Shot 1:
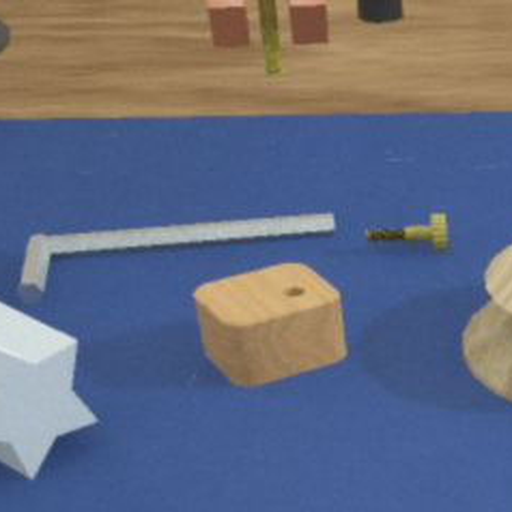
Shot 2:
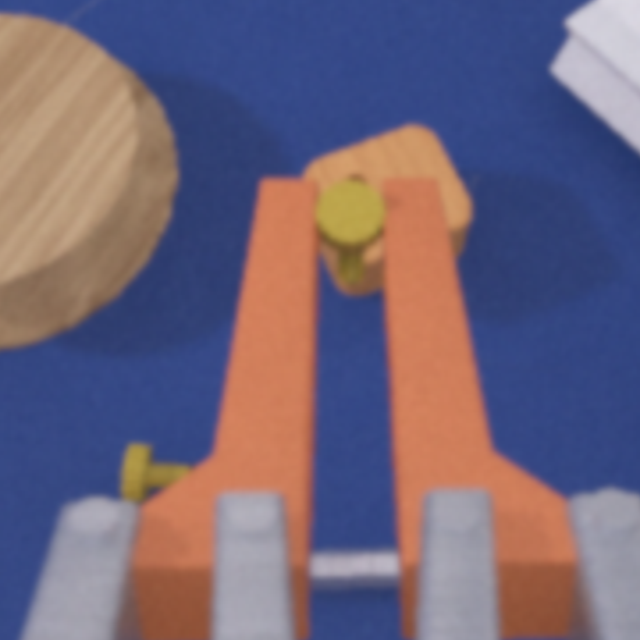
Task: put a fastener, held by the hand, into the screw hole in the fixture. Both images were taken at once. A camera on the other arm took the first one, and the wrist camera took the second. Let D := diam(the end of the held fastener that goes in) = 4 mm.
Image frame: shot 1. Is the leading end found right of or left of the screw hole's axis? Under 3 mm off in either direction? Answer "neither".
neither
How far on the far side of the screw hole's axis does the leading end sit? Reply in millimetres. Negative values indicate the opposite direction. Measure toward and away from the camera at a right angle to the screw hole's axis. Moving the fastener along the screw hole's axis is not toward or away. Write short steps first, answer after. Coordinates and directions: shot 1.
Shot 1: leading end at (274, 72), screw hole at (293, 292)
Shot 2: leading end at (351, 272), screw hole at (355, 185)
Let g be the gap along the axis, d the offset away from shot 1's camera, and s the offset to the right in shot 1
s ≈ 2.4 mm
In shot 1 it looks 48.3 mm out along the axis: 0.91 g + 0.42 d = 48.3
In shot 2 it looks -13.1 mm out along the axis: 0.46 g - 0.89 d - 0.06 s = -13.1
Solving: g = 37.4 mm, d = 33.9 mm
Final answer: +33.9
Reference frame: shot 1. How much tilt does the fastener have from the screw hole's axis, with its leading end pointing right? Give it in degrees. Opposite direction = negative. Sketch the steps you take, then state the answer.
Leading end at (274, 72)
10 mm back along its center line: (269, 26)
If it were straight, that would be at (268, 25)
The difference has a component of 1.1 px right
At about 4.58 px/mm, that's 1.1 / 4.58 = 0.2 mm
Its upper end leans asin(0.2 / 10) = 1° that way, so its leading end points left
Final answer: -1
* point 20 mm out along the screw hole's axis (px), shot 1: (281, 206)
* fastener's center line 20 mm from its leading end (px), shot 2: (350, 212)
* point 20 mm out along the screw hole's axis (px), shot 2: (358, 134)
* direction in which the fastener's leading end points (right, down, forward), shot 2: [0.00, 0.55, 0.83]
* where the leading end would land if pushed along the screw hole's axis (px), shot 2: (347, 356)
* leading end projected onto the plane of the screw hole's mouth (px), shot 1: (295, 231)
